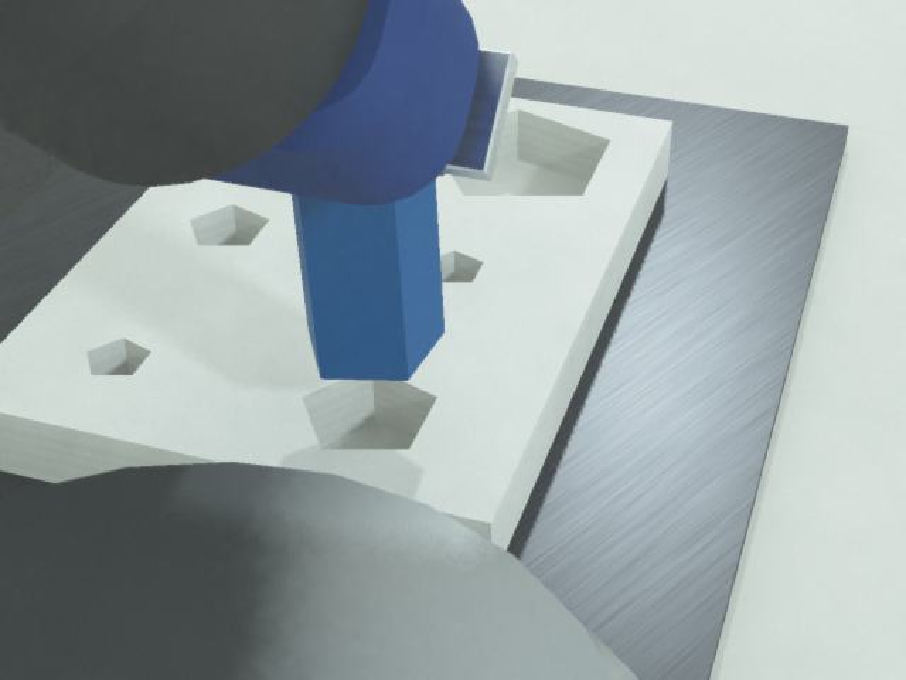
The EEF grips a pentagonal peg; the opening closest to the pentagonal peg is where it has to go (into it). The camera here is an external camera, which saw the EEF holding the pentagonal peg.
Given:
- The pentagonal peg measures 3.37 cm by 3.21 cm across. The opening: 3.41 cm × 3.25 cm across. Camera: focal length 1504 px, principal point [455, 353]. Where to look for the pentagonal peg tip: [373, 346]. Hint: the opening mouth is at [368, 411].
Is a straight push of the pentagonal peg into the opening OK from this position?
No. Swing the pentagonal peg's upper end 2° right, pivoting on its lower end. Roll it 5° counterclockwise, as seen from its upper end. Shift the pentagonal peg 0.0019 m left and 0.0010 m toward the camera. Then slide it straight in.
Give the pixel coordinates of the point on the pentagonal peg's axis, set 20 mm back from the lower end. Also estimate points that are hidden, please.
[366, 276]
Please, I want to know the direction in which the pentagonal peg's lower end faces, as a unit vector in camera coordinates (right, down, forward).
[0.05, 0.81, 0.58]
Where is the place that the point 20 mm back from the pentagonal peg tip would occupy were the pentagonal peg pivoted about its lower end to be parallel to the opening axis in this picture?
[369, 277]
